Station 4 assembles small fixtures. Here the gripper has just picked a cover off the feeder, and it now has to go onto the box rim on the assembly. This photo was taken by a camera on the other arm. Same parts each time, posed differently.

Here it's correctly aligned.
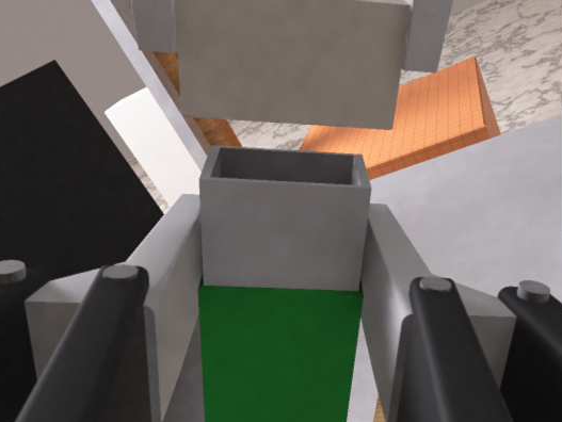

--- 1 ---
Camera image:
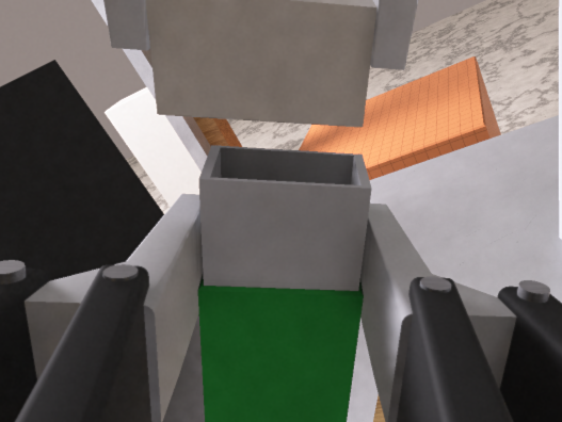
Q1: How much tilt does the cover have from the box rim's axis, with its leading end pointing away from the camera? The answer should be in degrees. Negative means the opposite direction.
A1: 3.3
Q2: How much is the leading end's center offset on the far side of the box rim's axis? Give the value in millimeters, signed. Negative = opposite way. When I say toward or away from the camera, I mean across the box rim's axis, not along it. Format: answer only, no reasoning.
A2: 4
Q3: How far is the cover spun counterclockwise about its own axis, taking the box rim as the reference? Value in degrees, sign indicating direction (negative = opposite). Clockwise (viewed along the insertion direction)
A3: 0.0
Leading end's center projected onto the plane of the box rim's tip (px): [263, 157]
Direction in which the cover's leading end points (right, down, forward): [-0.09, 0.82, 0.56]
